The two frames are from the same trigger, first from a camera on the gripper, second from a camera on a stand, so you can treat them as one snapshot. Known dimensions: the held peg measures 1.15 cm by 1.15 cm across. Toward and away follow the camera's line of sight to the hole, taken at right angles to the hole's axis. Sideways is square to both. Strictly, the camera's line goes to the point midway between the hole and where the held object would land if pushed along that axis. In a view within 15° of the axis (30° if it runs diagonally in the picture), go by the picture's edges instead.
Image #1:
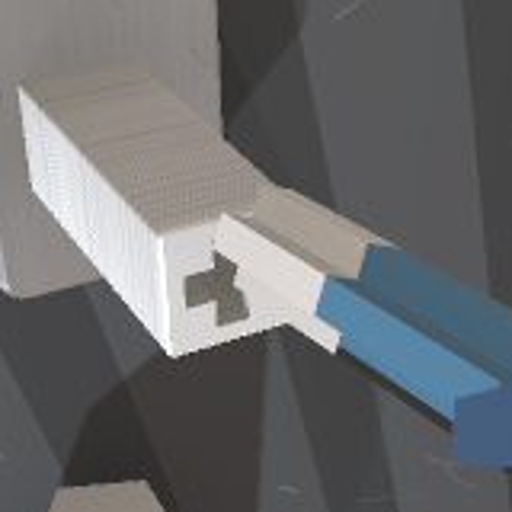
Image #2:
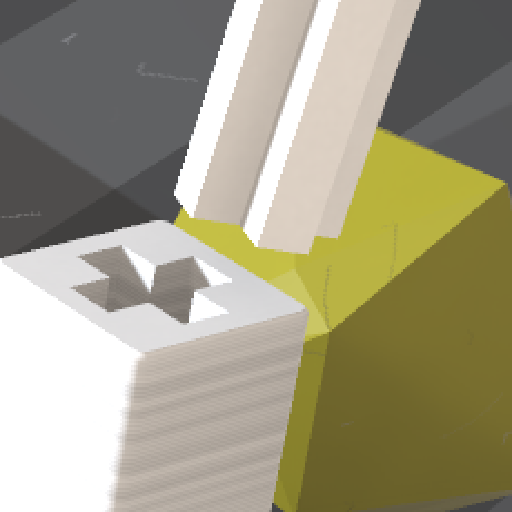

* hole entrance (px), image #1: (231, 280)
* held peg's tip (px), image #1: (262, 237)
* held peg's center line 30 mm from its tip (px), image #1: (422, 335)
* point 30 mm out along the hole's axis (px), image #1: (367, 421)
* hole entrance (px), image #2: (152, 284)
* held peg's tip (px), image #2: (256, 216)
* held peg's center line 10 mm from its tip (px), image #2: (299, 87)
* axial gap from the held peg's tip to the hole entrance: 4.6 mm
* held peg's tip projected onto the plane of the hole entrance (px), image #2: (245, 274)
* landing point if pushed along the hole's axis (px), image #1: (243, 219)

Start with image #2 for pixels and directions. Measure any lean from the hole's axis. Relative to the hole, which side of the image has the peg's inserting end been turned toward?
Left

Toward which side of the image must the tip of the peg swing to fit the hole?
Right

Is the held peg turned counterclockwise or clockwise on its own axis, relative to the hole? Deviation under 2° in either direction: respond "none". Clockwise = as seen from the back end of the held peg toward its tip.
clockwise

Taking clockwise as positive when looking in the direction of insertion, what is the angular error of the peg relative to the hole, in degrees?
23°

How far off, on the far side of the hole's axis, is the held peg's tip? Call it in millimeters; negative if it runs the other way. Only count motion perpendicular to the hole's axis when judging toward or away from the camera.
+4.1

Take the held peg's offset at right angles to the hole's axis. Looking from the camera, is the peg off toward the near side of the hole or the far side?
Far side

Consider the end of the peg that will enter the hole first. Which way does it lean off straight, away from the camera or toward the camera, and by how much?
Toward the camera, 4°

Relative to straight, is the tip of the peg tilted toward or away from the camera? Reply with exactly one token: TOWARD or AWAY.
TOWARD

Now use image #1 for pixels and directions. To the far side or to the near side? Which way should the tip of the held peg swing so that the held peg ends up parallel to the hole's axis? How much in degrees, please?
near side, 5°
